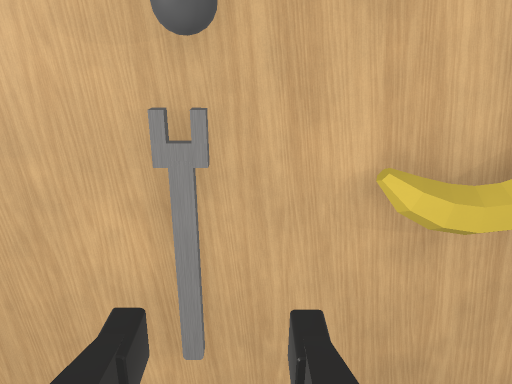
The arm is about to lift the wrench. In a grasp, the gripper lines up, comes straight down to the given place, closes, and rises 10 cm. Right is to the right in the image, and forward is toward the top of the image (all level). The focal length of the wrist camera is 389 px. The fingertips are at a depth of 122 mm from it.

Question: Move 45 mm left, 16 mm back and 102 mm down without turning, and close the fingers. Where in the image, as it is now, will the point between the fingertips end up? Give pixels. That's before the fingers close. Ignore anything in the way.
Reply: [155, 234]

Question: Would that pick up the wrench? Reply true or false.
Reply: false

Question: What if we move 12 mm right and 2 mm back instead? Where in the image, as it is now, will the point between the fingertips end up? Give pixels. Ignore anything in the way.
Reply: [258, 338]

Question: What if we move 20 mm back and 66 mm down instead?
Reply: [231, 275]

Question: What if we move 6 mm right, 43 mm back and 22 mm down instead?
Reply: [240, 383]

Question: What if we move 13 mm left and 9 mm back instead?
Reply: [179, 355]

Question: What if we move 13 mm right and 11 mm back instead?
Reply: [259, 361]

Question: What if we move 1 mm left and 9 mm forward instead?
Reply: [213, 309]
